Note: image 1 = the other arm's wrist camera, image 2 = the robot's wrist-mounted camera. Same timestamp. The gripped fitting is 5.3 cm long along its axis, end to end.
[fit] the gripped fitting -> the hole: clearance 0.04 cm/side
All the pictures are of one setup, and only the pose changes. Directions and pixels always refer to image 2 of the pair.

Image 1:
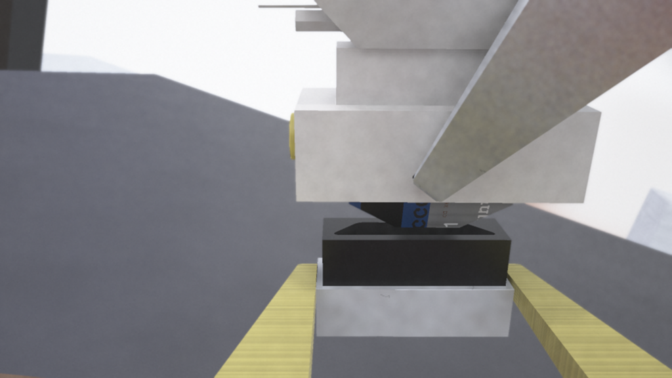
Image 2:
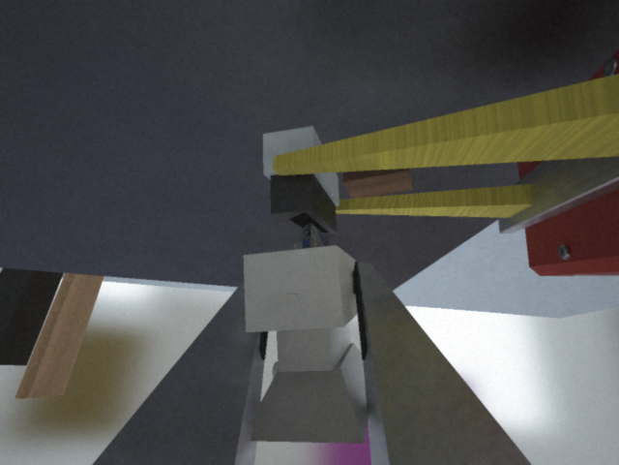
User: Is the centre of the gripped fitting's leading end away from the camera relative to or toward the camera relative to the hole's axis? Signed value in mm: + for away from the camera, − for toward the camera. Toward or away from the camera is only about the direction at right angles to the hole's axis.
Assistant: -3
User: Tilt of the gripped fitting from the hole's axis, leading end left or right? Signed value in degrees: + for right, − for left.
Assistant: -2
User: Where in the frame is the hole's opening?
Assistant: (309, 225)

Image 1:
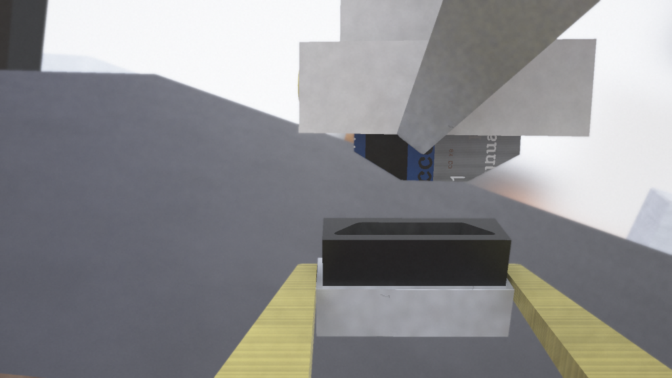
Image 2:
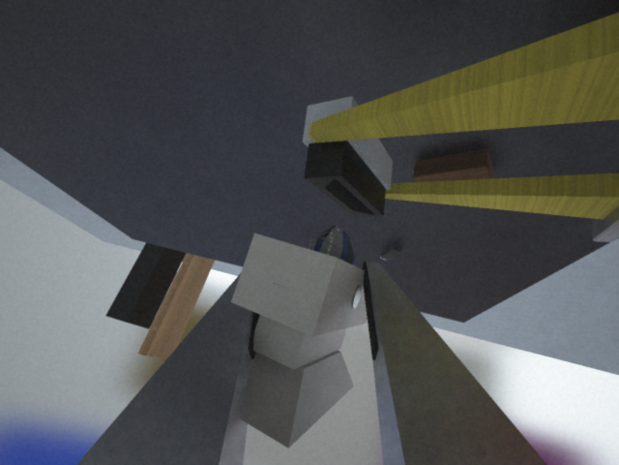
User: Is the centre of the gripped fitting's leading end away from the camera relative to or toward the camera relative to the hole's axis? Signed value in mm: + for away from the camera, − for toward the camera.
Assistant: -4
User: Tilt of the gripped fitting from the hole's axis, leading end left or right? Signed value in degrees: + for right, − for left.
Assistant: 11
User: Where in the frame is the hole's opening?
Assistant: (349, 200)

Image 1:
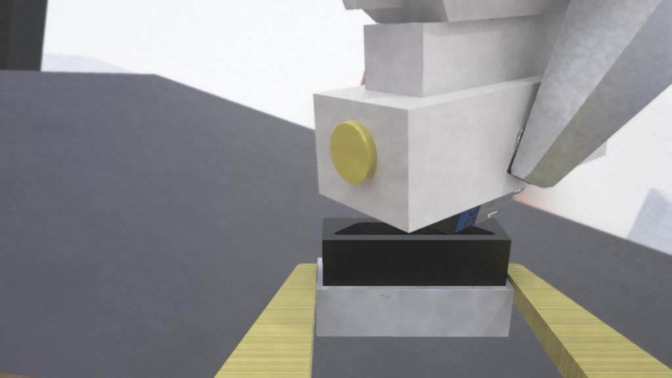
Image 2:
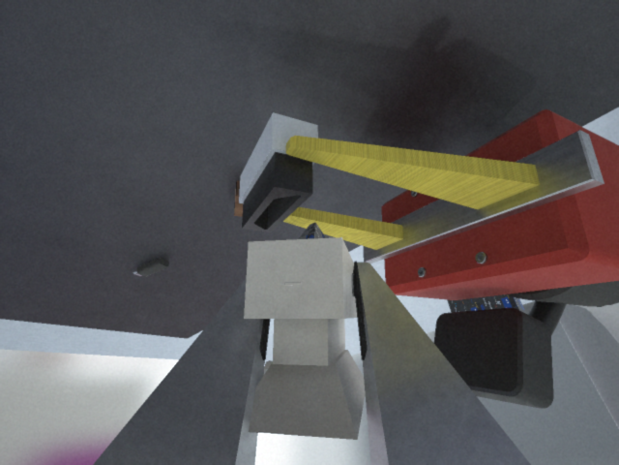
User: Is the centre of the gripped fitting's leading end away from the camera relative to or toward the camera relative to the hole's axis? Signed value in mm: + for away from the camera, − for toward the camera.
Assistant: -4
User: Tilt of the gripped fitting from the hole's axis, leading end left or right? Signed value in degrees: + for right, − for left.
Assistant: 1
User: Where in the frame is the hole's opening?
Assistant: (272, 213)

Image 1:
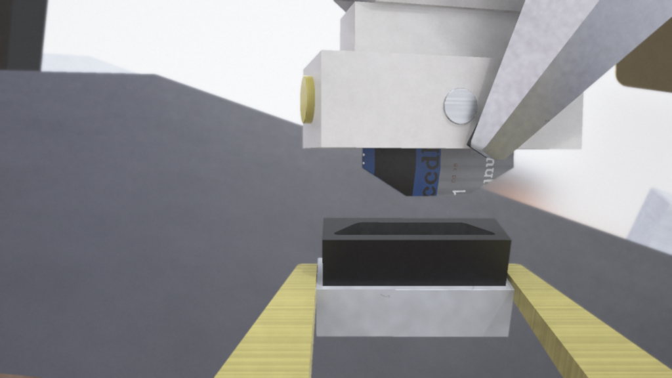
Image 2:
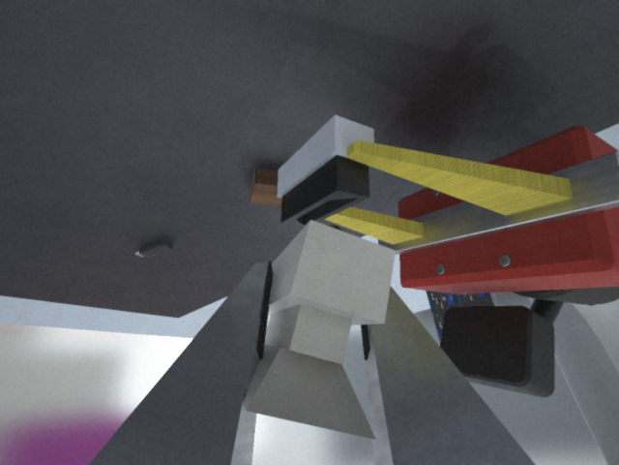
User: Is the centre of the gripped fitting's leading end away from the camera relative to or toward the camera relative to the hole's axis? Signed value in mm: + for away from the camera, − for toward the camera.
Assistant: -4
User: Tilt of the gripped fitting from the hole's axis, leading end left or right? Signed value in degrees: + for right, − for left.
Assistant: 13
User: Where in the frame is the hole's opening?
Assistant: (319, 212)

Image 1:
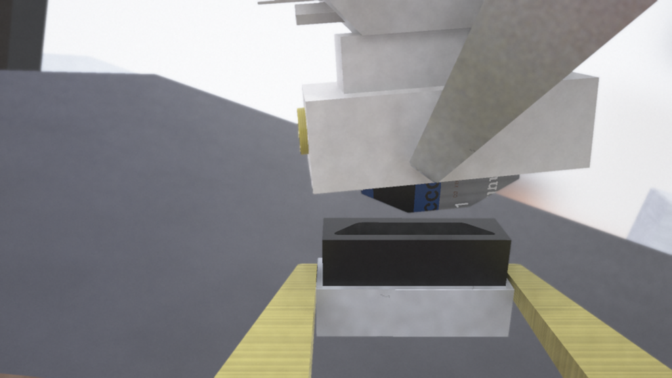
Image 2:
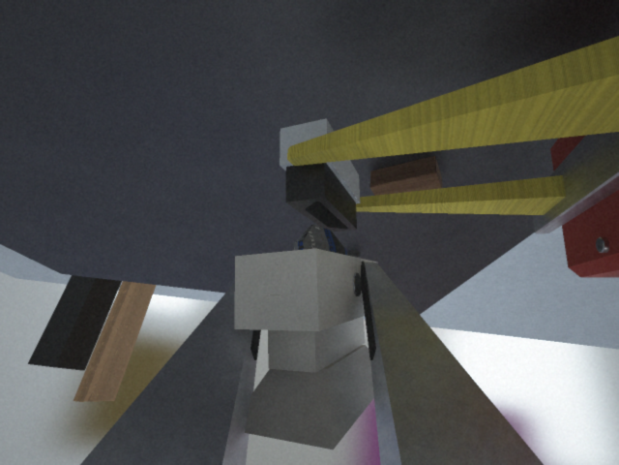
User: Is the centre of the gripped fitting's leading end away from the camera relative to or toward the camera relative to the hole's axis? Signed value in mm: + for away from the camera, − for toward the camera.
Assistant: -5
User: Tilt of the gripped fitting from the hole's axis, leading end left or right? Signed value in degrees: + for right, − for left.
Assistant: -1
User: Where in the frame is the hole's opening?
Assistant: (326, 218)

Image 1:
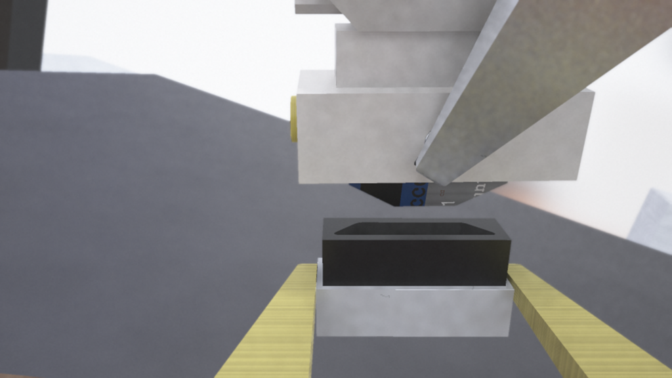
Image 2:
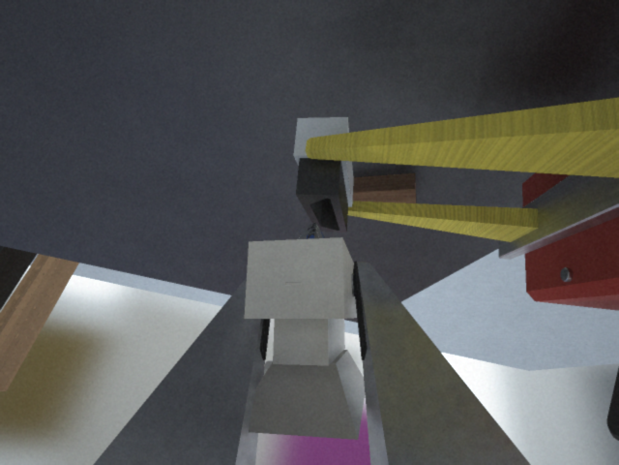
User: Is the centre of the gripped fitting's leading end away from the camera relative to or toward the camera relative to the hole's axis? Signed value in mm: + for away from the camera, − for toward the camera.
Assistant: -2
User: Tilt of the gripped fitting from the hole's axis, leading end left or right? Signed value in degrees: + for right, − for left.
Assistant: -5
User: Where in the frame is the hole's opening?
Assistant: (325, 216)
